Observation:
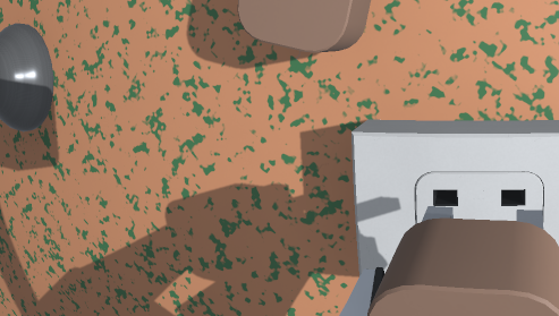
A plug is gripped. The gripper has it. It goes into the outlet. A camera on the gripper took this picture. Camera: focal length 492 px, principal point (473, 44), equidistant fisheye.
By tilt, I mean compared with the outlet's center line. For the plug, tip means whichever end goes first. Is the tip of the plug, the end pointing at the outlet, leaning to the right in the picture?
Yes

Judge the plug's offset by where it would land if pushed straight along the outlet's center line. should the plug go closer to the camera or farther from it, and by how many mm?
farther from the camera, 8.0 mm

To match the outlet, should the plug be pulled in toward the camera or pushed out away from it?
Pushed out

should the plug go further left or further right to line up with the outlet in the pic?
further left

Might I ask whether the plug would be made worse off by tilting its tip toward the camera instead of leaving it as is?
Yes

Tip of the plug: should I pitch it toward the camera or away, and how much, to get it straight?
Away, 8°
